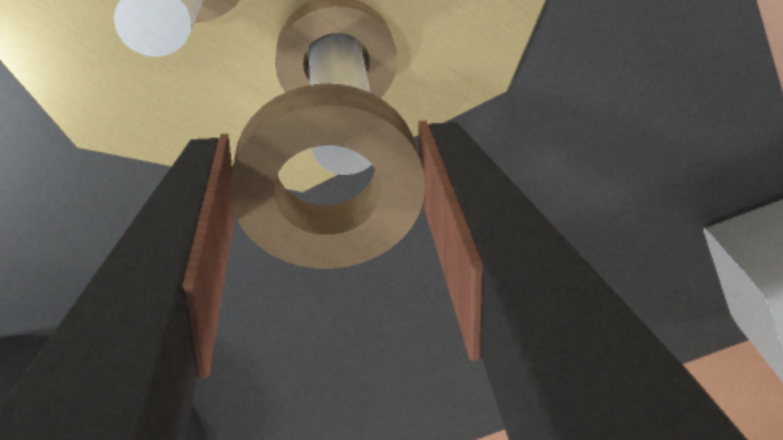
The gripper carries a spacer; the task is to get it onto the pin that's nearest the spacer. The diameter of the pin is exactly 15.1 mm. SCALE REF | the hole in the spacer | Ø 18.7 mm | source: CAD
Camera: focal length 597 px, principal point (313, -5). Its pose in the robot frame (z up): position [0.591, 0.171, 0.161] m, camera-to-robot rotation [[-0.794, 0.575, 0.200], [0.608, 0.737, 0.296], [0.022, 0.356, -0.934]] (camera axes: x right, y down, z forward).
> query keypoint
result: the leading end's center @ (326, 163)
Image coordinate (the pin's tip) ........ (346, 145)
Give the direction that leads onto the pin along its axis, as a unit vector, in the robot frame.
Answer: [0.00, 0.00, -1.00]
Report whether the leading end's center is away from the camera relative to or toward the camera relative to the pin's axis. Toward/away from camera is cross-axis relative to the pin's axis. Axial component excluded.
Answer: Toward
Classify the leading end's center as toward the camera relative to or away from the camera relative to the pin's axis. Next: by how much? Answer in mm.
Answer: Toward, 8.1 mm
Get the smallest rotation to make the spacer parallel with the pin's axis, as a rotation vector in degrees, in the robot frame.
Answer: [-1, 0, 0]
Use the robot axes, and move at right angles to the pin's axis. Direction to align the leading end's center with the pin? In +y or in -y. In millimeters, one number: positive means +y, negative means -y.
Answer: 9.3
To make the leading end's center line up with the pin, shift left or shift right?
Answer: Right
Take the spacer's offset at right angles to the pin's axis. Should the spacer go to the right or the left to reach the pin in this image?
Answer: The right
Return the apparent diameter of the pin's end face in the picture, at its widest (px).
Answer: 69 px
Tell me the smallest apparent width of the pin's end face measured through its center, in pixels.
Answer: 58 px
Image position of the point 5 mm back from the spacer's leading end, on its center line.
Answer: (326, 180)
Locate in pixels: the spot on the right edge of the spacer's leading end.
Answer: (416, 155)
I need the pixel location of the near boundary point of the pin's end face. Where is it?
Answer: (344, 116)
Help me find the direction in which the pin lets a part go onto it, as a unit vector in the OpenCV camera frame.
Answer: [-0.02, -0.36, 0.93]
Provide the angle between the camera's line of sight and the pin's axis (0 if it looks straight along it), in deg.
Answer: 35°
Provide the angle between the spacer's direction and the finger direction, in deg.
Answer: 2°
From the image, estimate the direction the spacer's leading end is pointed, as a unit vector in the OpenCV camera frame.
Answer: [-0.01, -0.34, 0.94]
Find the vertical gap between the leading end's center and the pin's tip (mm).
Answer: 16.5 mm
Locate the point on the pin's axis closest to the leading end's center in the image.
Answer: (353, 196)
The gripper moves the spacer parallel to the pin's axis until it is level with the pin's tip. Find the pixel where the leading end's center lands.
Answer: (322, 115)
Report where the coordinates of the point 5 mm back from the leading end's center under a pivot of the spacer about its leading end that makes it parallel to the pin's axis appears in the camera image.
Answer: (327, 181)
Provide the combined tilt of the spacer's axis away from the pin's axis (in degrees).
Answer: 1°
